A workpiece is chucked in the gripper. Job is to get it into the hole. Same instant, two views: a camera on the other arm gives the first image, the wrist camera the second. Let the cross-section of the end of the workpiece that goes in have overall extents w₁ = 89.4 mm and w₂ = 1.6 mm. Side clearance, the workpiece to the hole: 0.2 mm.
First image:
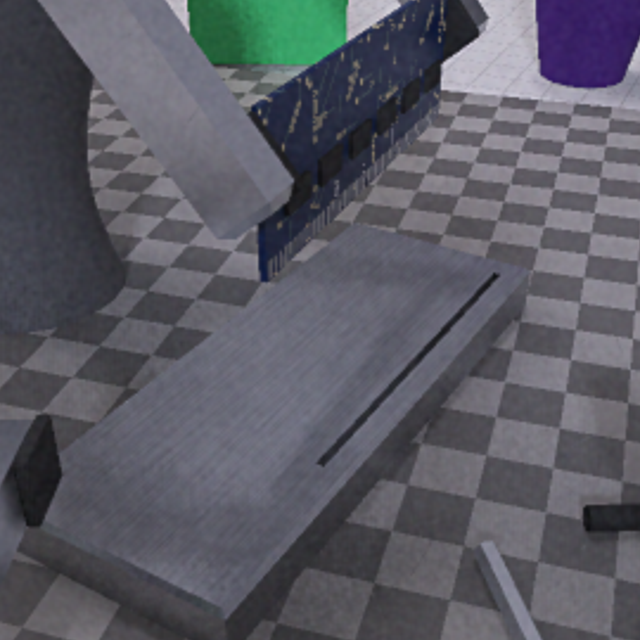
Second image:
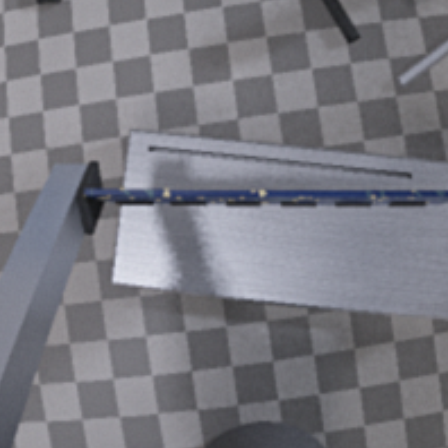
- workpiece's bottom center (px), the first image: (362, 187)
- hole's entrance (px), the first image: (420, 356)
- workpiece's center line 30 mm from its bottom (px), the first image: (367, 40)
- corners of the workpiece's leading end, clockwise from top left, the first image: (265, 276), (429, 120), (435, 121), (273, 278)
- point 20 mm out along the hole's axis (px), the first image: (427, 279)
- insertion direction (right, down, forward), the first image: [0.00, 0.79, 0.61]
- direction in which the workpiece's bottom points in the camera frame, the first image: [0.00, 0.79, 0.61]
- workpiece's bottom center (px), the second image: (277, 202)
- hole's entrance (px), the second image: (279, 161)
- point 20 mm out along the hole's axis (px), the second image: (280, 153)
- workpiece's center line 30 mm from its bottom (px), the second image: (278, 194)
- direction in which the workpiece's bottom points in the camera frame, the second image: [0.04, 0.13, 0.99]
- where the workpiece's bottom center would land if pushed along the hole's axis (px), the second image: (277, 209)
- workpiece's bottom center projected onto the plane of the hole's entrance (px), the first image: (357, 338)
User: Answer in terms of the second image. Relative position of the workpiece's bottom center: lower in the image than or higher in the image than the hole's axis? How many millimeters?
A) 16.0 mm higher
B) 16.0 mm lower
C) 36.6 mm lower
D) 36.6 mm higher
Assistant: B
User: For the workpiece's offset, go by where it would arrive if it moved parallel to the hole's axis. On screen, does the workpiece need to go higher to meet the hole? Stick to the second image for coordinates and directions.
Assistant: Yes
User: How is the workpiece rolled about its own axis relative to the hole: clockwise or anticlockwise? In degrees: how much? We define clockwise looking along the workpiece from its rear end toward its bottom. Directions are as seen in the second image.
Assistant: anticlockwise, 6 degrees
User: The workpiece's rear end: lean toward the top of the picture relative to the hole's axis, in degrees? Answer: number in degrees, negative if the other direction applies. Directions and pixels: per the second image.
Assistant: 0
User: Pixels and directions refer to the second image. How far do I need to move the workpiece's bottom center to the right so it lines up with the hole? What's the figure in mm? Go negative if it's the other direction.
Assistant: +0.8
